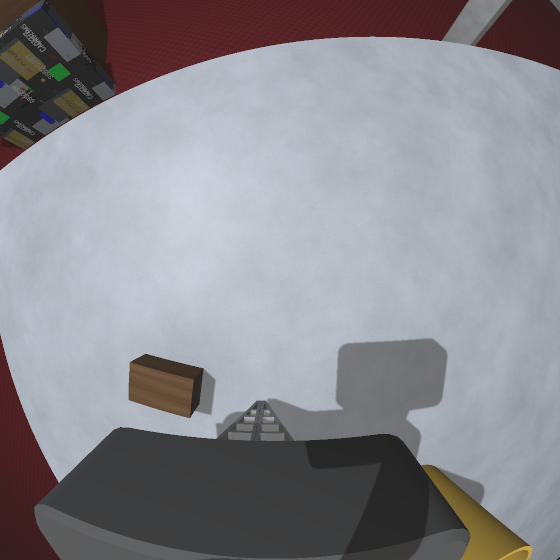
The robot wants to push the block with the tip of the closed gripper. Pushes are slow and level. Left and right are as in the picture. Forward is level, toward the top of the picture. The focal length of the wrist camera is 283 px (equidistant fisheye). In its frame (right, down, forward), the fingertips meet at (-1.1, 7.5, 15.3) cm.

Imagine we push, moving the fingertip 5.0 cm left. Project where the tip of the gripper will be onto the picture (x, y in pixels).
(180, 404)

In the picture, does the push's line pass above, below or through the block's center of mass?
Below it

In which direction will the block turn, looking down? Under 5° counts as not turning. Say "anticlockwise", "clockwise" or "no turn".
clockwise
